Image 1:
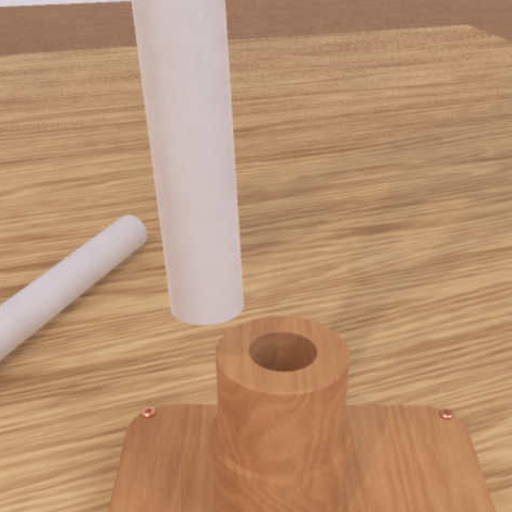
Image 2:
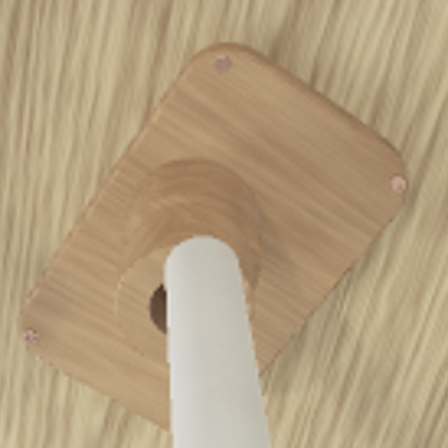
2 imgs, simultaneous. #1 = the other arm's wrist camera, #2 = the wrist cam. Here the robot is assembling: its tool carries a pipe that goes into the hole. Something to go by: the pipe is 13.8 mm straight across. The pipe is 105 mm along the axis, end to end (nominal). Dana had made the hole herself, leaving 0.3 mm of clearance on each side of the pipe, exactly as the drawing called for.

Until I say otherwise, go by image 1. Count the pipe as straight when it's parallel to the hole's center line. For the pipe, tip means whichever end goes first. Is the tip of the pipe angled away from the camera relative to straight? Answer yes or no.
no

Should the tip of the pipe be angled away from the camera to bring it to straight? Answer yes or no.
yes

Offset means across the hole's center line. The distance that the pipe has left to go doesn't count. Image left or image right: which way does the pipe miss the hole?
Image left

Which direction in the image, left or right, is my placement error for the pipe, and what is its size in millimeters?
Left, 15.0 mm

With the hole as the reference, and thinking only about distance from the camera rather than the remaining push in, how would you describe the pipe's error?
Closer to the camera than the target

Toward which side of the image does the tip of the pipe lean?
Right

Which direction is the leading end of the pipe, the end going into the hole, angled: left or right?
right

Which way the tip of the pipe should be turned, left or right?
It should be turned to the left.
